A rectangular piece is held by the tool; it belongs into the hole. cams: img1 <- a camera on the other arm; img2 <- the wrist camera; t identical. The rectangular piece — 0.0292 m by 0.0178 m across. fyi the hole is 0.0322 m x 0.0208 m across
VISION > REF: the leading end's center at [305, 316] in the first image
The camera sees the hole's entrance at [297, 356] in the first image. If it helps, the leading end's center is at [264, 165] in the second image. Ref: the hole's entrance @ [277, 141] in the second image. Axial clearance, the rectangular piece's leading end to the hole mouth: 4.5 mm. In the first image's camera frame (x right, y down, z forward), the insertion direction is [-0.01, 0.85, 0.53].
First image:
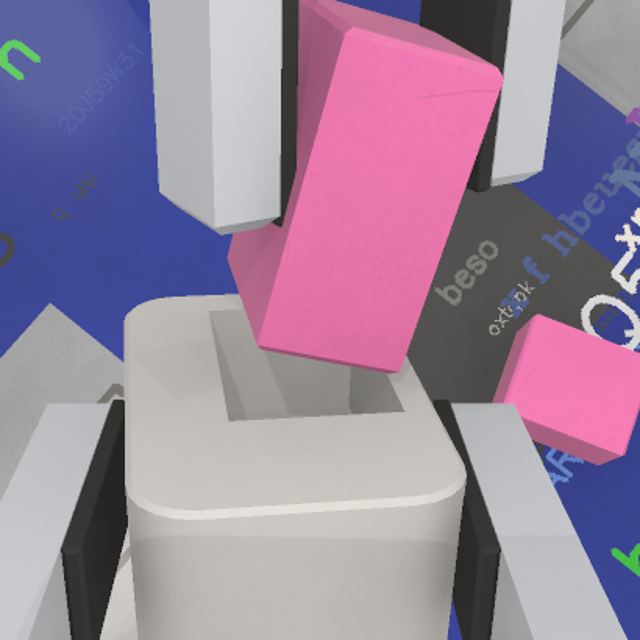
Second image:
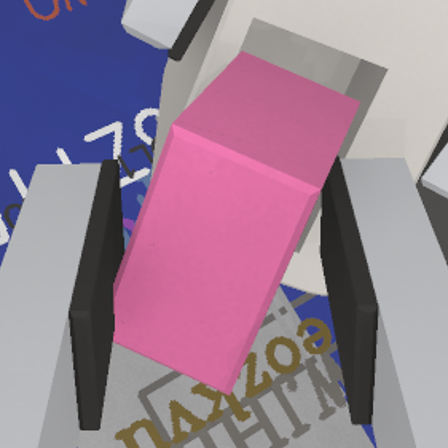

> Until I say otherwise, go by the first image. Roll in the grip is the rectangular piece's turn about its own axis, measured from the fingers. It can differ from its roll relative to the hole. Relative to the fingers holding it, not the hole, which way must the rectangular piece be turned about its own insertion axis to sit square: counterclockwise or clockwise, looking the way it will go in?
Counterclockwise
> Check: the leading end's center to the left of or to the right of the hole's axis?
right
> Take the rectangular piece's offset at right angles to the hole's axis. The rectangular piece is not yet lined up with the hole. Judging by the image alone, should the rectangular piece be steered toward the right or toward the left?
Toward the left
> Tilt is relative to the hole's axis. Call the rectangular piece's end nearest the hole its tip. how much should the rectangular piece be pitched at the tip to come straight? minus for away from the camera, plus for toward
-4°
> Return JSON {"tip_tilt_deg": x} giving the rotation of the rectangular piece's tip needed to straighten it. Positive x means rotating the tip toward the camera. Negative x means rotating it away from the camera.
{"tip_tilt_deg": -4}
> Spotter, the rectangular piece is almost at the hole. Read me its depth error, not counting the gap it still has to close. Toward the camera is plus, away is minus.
-3 mm
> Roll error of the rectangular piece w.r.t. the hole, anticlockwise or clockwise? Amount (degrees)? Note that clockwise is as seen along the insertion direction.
anticlockwise, 2°
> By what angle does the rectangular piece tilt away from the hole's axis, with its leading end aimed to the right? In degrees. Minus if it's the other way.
-15
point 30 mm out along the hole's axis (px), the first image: [302, 119]
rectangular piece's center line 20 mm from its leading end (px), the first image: [351, 165]
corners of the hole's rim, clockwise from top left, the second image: [253, 17], [388, 69], [298, 253], [173, 209]
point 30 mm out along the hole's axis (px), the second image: [290, 237]
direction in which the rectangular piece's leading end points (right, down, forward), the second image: [0.24, -0.36, 0.90]
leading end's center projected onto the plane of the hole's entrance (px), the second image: [263, 152]
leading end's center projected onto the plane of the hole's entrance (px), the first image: [304, 348]
